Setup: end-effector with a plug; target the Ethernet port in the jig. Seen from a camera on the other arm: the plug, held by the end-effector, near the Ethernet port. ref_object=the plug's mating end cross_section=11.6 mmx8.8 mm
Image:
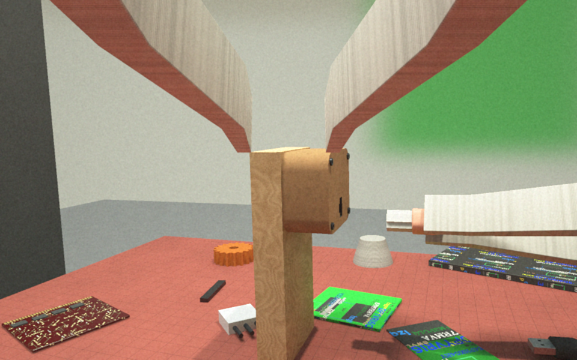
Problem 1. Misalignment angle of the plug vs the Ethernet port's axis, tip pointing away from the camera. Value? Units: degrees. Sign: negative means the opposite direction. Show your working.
If it were straight, the plug would be seen about 84° from end-on
It's seen about 86° from end-on
Its back end leans 86 - 84 = 2° away from the camera, so its tip points towards the camera
So: -2
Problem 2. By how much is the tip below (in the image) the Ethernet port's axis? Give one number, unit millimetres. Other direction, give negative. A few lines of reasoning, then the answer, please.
Tip at [387, 220], Ethernet port at [340, 207]
Gap along the axis ≈ 26.6 mm
Pushed straight in, it lands at [344, 218]
Its miss has a component of 11.6 px down in the image
Scale that way ≈ 1.6 px/mm
Offset = 11.6 / 1.6 = 7.2 mm
So: 7.2
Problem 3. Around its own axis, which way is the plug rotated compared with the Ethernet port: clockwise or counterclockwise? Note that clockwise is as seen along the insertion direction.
Clockwise
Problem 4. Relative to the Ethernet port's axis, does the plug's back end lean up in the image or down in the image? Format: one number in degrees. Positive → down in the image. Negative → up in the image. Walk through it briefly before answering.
Tip at [387, 220]
20 mm back along its center line: [420, 221]
If it were straight, that would be at [420, 221]
The difference has a component of 0.1 px up in the image
At about 1.66 px/mm, that's 0.1 / 1.66 = 0.1 mm
Its back end leans asin(0.1 / 20) = 0° that way
So: 0
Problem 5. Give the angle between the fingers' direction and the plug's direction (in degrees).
3°
